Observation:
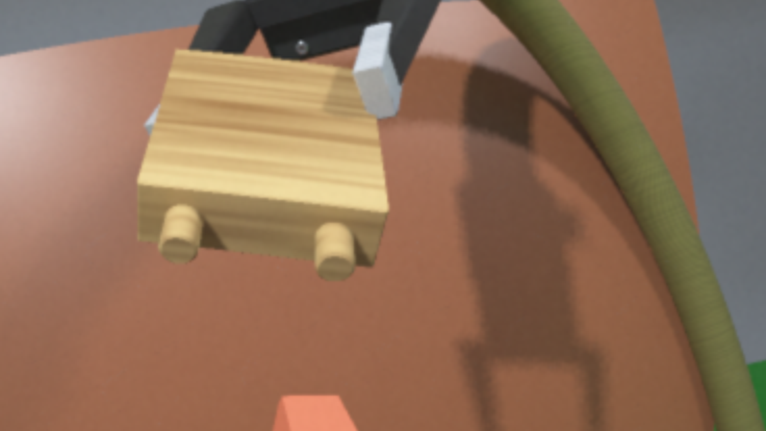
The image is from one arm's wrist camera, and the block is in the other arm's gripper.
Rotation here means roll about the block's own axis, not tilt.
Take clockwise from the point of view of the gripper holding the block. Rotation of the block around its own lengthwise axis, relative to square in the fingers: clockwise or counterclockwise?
counterclockwise
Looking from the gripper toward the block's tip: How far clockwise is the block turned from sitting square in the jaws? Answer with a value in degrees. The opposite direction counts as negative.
-28
